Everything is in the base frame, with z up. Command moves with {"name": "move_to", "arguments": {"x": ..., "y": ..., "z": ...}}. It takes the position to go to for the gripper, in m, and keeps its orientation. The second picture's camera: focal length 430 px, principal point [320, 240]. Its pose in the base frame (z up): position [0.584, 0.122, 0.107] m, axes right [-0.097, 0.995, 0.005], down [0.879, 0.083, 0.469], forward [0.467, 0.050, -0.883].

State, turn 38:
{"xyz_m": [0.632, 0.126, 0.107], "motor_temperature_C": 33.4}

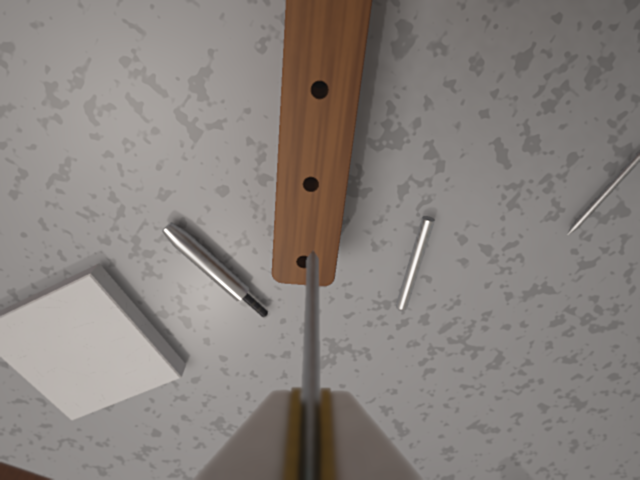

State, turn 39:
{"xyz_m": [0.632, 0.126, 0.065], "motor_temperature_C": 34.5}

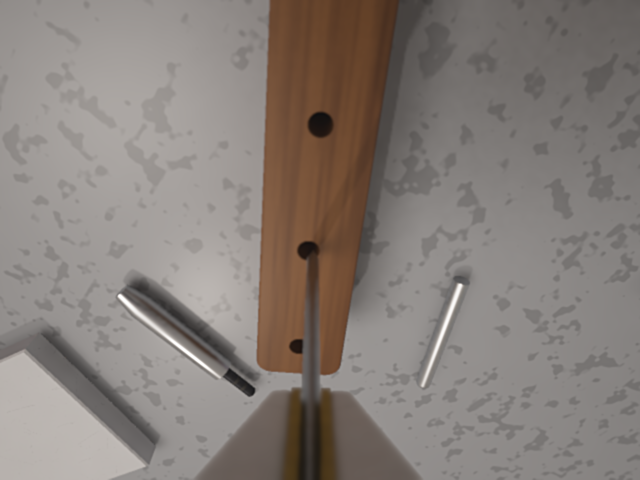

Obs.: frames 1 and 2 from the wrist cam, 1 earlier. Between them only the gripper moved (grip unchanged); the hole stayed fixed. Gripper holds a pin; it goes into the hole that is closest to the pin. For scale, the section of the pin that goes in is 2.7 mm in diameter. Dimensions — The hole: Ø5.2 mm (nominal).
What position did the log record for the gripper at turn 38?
[0.632, 0.126, 0.107]
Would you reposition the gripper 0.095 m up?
{"name": "move_to", "arguments": {"x": 0.632, "y": 0.126, "z": 0.160}}
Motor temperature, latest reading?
34.5 C
